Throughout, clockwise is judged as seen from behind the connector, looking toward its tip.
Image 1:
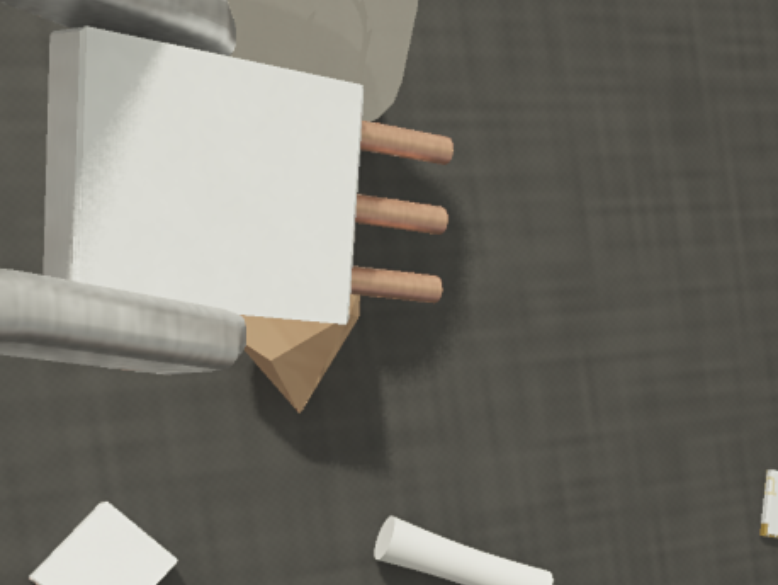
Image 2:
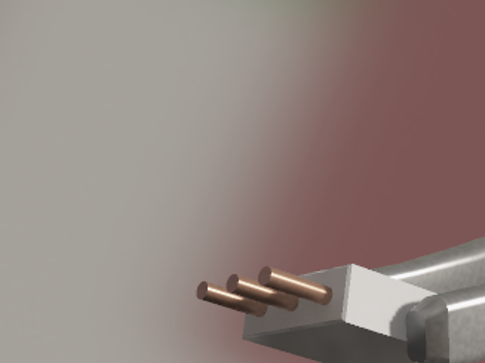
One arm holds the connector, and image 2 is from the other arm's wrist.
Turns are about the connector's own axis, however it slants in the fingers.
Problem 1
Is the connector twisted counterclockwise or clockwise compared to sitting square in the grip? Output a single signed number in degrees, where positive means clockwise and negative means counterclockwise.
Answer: +12
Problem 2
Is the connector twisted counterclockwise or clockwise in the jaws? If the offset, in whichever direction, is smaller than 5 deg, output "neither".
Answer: Clockwise
